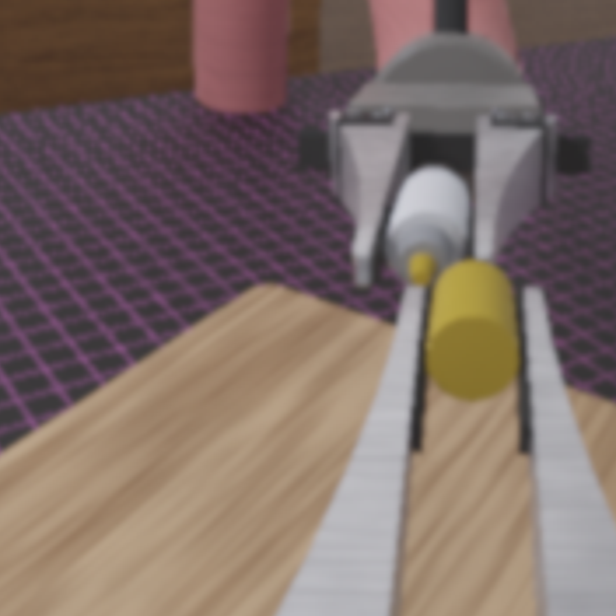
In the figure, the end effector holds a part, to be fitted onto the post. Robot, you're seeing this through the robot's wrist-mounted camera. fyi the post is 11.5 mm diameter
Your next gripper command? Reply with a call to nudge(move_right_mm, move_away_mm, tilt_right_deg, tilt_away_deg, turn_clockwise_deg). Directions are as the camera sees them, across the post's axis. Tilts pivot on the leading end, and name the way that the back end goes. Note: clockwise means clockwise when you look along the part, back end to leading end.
nudge(-10.5, -2.6, 0, 0, 0)
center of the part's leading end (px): (473, 297)
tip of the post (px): (420, 279)
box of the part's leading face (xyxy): [434, 260, 512, 334]
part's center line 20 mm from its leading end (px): (472, 335)
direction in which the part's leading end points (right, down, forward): [0.01, -0.33, 0.94]
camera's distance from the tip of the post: 19.1 cm
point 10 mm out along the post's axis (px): (417, 296)
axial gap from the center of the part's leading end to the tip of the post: 0.1 mm
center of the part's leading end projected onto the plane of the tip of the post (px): (473, 297)
